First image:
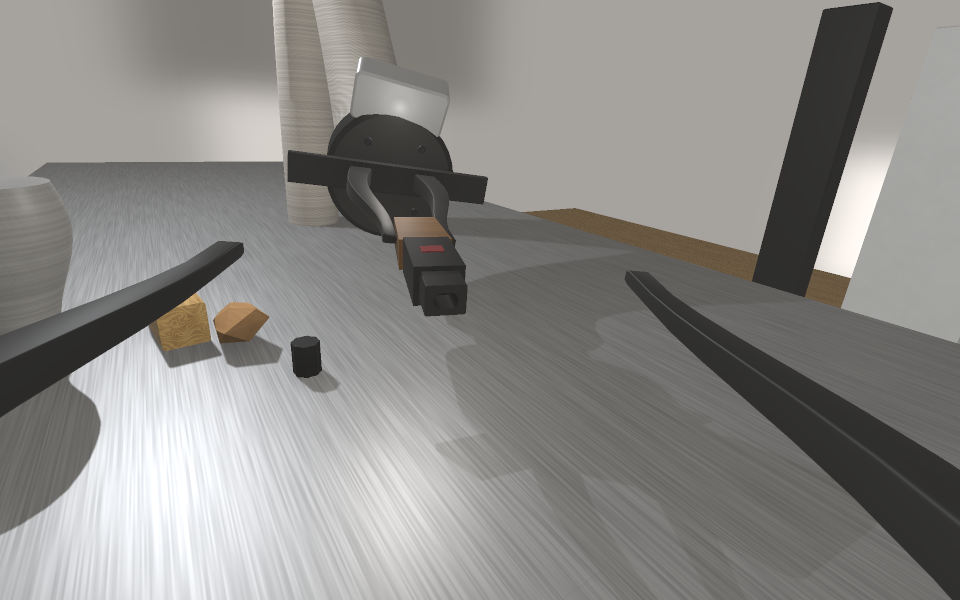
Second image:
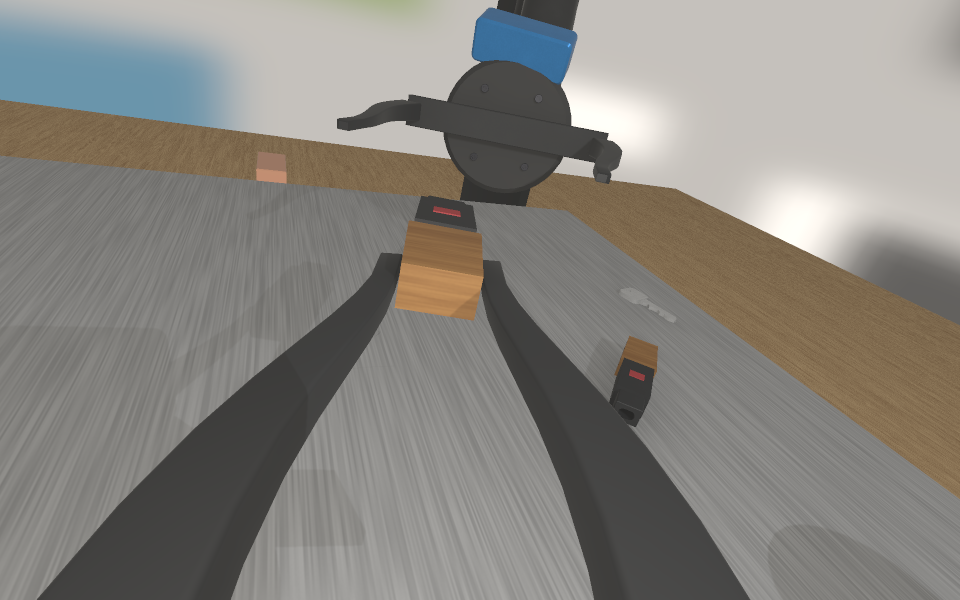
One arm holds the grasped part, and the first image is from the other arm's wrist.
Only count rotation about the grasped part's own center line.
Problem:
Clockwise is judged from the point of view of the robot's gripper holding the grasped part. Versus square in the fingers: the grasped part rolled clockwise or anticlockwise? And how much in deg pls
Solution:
clockwise, 6.2 deg
